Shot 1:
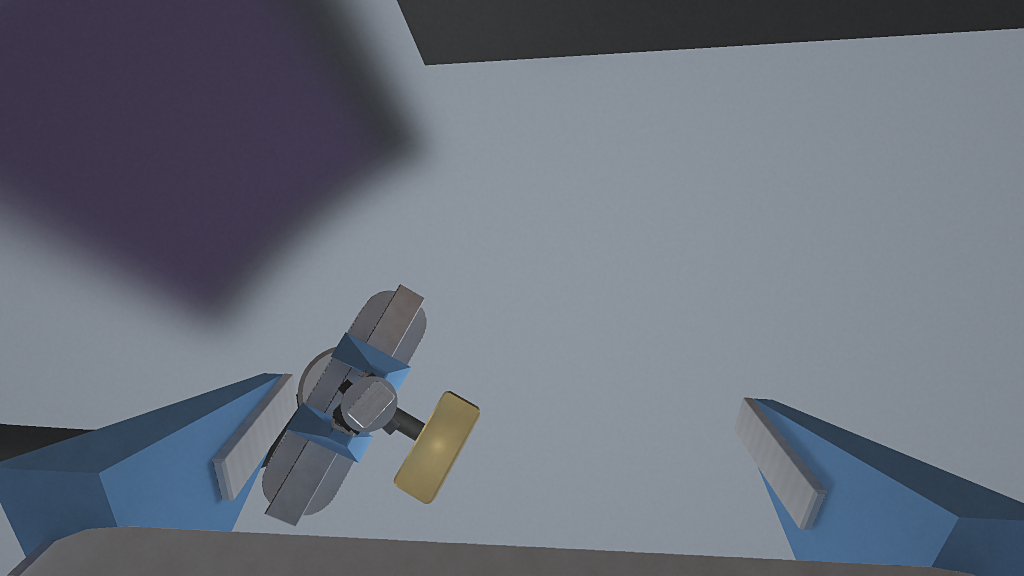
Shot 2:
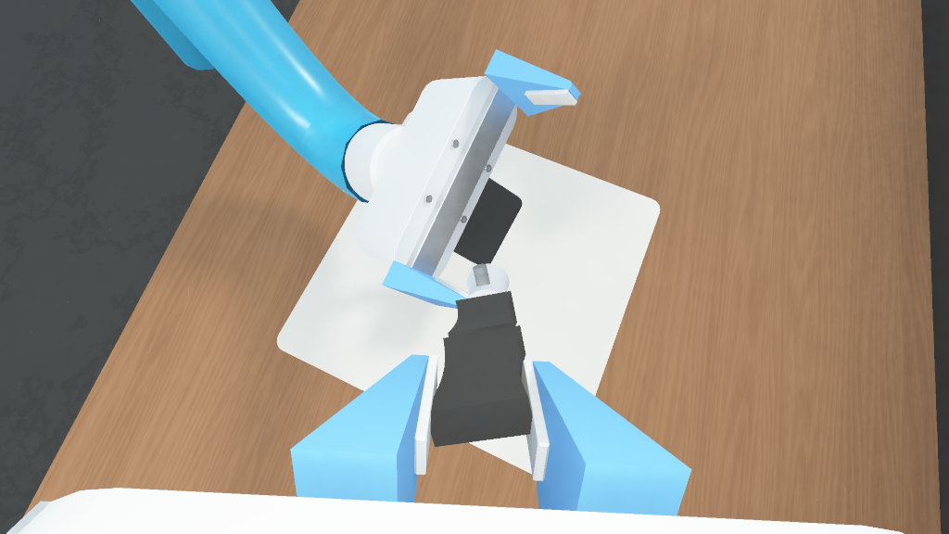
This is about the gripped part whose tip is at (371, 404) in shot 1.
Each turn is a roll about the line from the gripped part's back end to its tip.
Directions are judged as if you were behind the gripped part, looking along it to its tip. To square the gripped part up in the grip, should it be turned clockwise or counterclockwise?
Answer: Clockwise
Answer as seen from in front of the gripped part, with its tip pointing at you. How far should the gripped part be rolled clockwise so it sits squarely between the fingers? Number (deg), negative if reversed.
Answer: -15
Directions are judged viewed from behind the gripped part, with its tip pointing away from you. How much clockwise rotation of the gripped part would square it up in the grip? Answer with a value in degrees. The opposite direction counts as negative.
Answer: 15
